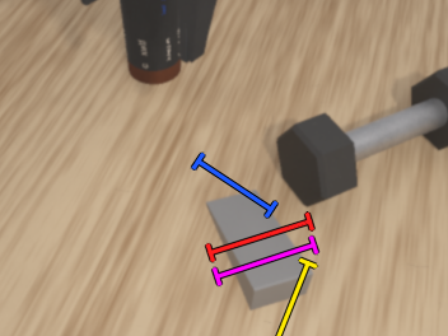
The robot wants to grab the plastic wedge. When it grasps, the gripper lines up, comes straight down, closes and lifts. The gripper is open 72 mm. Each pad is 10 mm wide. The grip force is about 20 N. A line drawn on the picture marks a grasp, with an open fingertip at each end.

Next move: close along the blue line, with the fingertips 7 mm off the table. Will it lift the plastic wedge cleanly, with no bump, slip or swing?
No
